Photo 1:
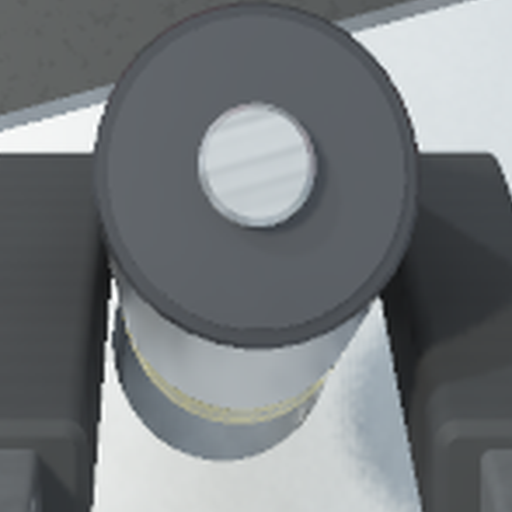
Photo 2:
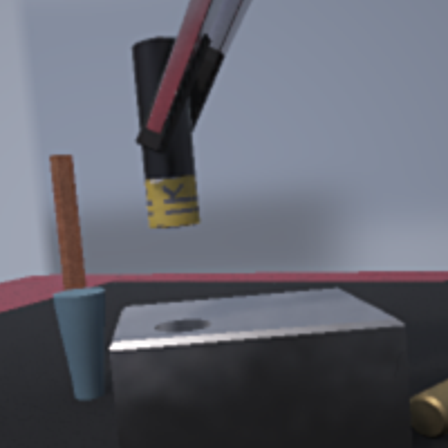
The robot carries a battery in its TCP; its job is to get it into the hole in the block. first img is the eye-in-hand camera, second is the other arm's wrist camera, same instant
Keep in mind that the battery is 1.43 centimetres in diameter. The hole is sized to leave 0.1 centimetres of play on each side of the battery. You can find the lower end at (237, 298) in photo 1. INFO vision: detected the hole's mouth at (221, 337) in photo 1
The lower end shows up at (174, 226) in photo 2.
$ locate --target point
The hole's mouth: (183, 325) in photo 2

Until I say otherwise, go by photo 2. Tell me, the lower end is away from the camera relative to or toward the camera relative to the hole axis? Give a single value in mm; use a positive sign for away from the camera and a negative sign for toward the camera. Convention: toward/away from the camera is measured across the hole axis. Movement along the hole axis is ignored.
0.6

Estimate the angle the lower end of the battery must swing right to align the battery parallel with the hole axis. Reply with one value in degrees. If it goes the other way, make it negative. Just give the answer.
-0.2
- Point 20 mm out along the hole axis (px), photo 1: (225, 309)
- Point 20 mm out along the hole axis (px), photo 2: (176, 255)
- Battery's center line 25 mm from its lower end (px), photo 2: (166, 135)
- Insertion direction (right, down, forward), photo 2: [0.10, 0.99, 0.09]
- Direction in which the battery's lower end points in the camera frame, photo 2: [0.10, 0.99, 0.09]
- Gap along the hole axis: 28.2 mm
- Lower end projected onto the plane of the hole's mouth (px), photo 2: (183, 325)
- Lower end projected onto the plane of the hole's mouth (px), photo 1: (230, 339)
